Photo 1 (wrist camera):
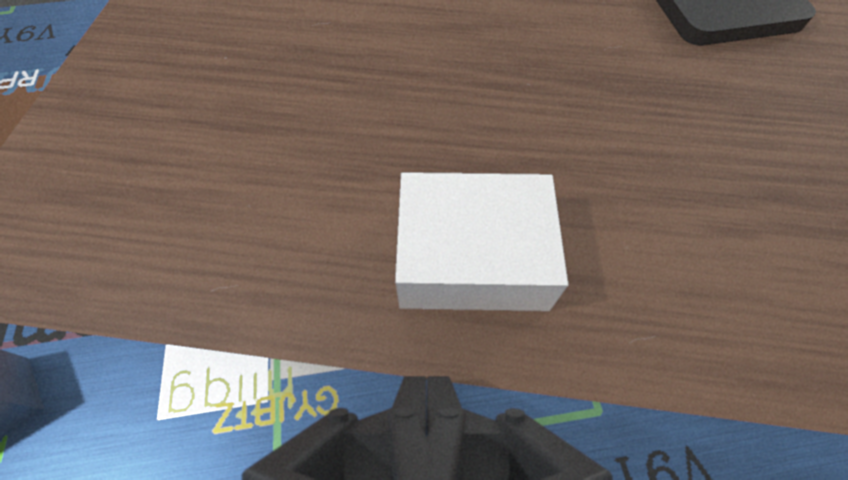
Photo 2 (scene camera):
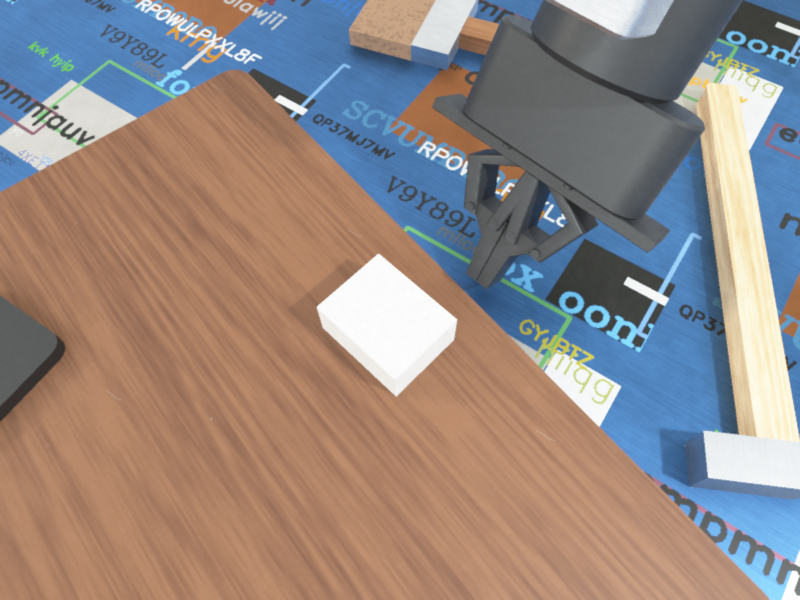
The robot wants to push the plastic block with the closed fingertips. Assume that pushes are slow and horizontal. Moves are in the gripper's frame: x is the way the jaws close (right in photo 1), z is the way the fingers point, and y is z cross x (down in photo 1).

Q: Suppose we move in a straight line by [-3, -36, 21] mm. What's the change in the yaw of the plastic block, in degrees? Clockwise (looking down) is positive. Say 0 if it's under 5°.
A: 18

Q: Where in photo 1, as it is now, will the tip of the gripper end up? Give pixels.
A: [419, 275]

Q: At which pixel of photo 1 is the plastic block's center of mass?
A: [475, 241]

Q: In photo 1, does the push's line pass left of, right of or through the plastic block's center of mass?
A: Left of it
